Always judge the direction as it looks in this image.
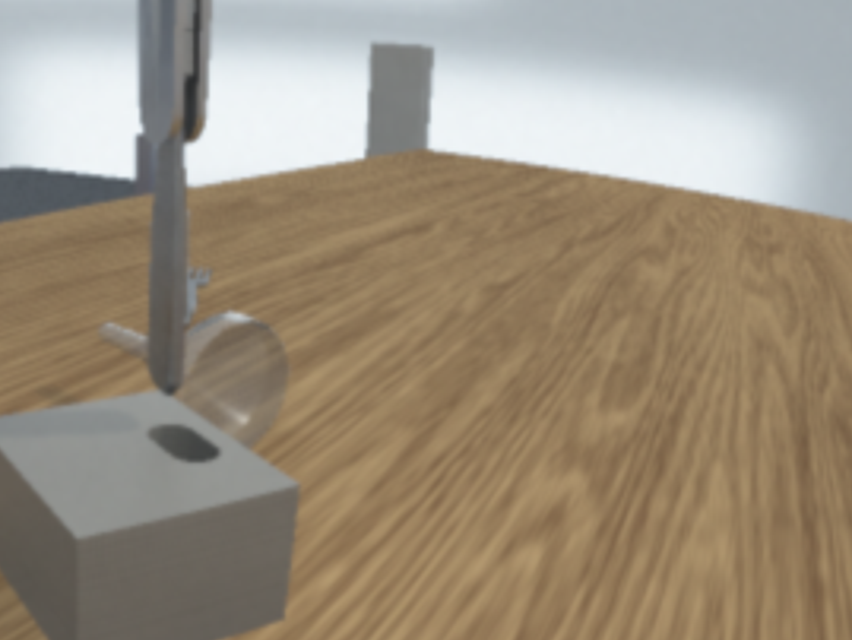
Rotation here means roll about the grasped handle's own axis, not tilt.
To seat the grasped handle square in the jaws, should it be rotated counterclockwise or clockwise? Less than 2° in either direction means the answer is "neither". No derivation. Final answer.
Counterclockwise
